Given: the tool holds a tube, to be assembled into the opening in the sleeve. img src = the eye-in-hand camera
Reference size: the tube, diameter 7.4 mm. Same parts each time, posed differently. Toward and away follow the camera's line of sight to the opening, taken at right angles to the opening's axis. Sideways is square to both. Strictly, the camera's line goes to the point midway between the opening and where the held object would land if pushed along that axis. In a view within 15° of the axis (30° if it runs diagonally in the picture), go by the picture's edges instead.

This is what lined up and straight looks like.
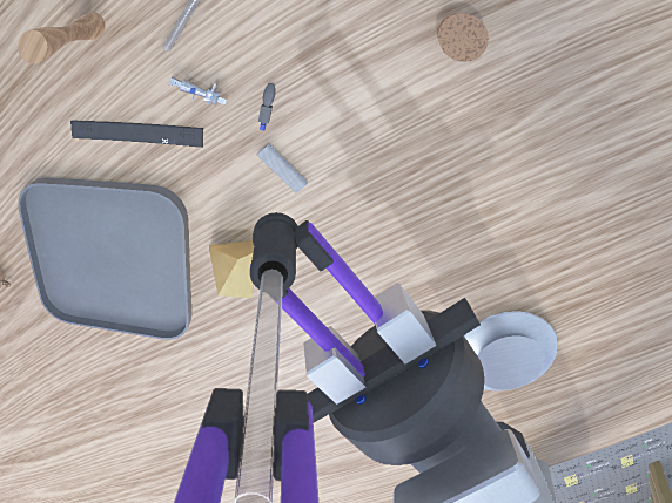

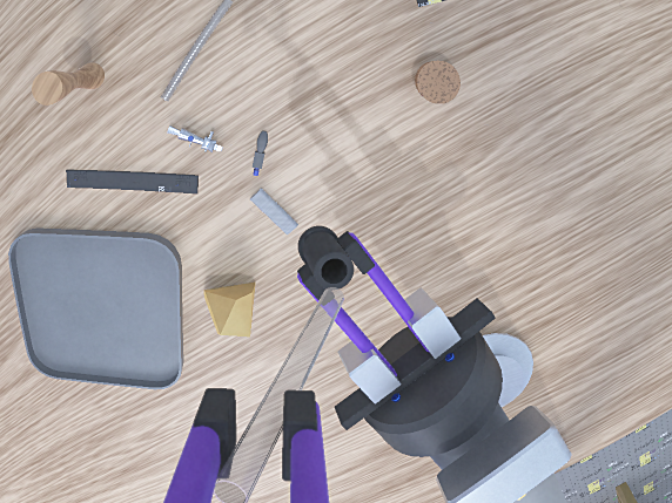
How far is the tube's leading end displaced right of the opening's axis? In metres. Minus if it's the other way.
-0.0050

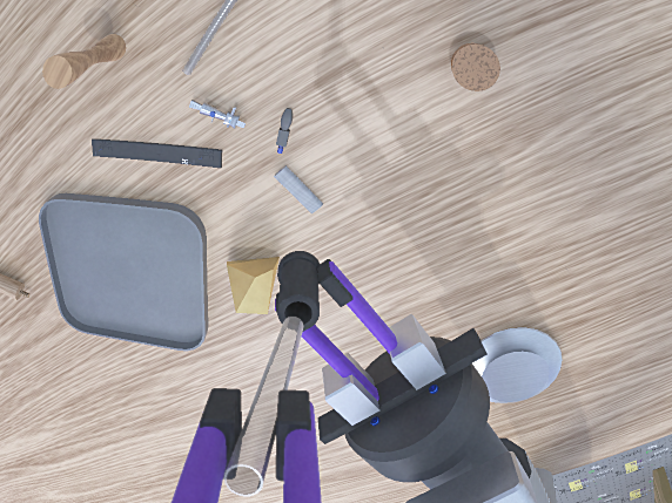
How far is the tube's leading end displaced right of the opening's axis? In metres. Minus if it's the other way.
-0.0018

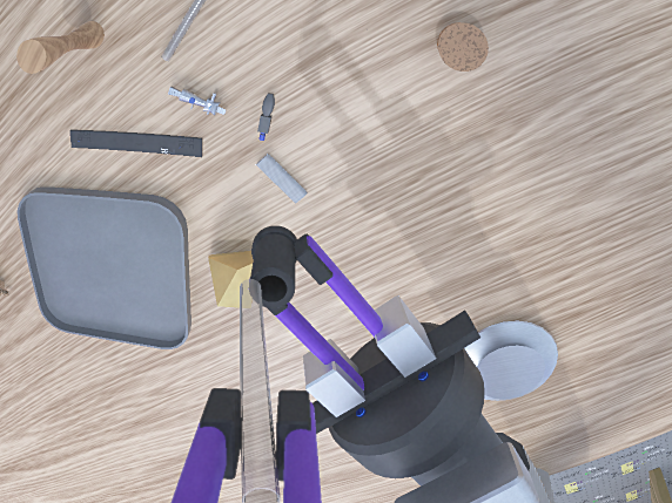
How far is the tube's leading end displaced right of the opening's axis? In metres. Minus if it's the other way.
-0.0074

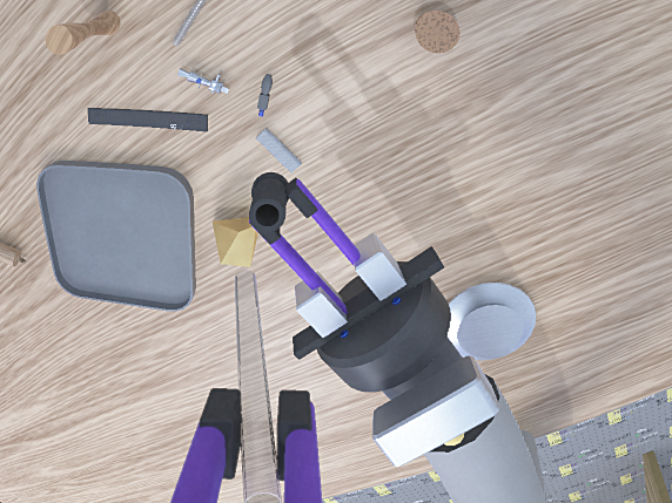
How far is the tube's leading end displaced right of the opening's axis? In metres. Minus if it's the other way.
-0.0040

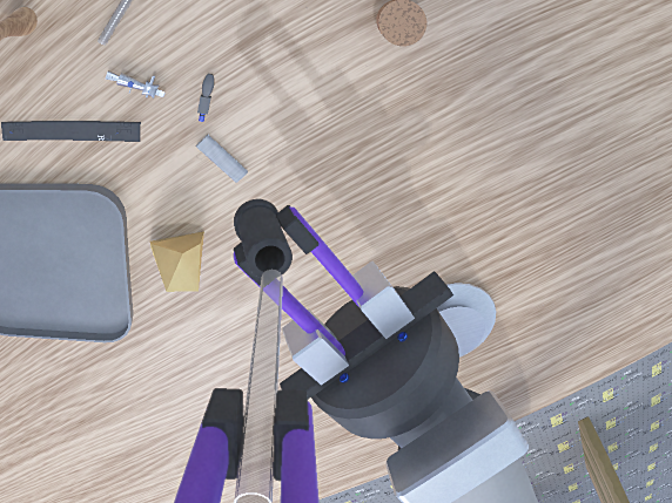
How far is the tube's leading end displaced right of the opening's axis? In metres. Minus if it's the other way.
-0.0014

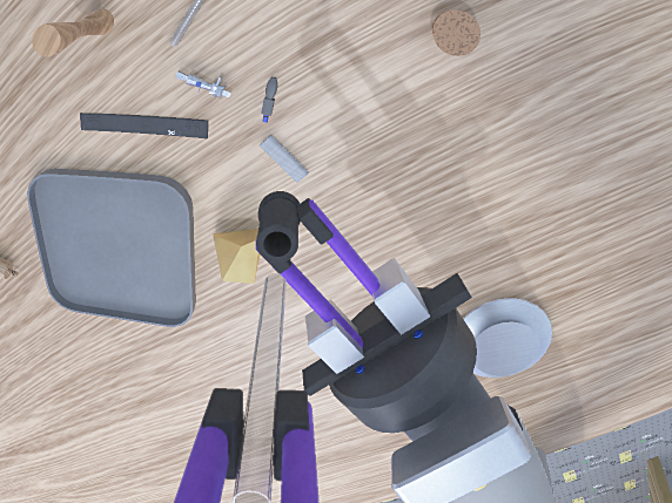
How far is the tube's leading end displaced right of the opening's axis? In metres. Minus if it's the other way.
0.0005

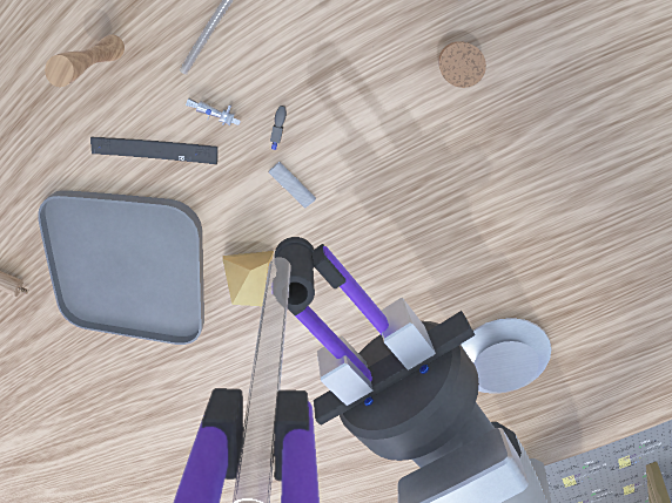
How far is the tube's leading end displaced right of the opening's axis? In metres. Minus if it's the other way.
-0.0058
